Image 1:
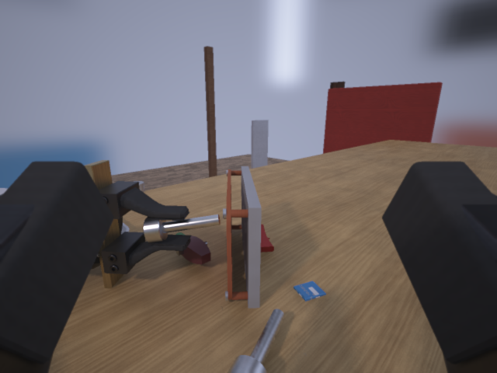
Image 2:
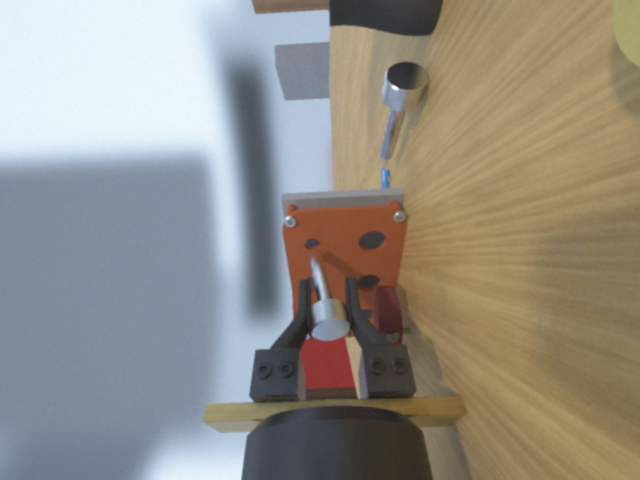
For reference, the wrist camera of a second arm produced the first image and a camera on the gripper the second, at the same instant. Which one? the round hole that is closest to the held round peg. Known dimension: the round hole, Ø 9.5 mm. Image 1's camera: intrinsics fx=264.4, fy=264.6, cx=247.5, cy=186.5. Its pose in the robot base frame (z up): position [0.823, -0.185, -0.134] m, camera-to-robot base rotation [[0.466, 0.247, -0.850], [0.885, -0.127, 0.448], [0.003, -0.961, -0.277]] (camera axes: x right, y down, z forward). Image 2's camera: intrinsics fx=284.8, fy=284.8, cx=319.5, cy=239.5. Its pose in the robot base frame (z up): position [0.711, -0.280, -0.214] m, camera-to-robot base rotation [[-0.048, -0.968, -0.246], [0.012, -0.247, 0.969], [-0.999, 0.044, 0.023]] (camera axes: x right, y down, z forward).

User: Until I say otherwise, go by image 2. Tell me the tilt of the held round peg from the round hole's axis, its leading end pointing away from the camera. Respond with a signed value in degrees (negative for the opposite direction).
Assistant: -1
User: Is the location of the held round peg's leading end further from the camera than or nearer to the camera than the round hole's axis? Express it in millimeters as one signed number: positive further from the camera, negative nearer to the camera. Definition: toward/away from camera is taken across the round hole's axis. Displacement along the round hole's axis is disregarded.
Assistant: 3
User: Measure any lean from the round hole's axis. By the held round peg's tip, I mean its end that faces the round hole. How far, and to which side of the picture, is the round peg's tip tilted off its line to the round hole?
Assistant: 9° to the left
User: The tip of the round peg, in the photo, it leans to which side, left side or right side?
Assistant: left
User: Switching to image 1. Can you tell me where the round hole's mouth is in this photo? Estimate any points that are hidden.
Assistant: (227, 219)
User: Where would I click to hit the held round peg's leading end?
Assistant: (219, 219)
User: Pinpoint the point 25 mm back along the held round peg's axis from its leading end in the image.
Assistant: (183, 224)
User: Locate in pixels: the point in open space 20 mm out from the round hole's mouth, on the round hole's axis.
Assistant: (197, 219)
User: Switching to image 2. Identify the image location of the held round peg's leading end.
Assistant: (315, 254)
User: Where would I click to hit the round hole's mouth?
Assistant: (312, 244)
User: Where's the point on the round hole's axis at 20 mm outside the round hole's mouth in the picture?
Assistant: (312, 268)
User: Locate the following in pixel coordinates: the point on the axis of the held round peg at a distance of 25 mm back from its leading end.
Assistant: (322, 287)
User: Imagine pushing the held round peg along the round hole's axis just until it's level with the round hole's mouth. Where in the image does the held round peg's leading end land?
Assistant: (315, 248)
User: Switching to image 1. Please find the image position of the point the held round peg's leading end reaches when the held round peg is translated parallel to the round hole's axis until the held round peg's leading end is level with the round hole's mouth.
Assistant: (227, 219)
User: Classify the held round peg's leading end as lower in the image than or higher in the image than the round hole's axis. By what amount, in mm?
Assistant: 0 mm
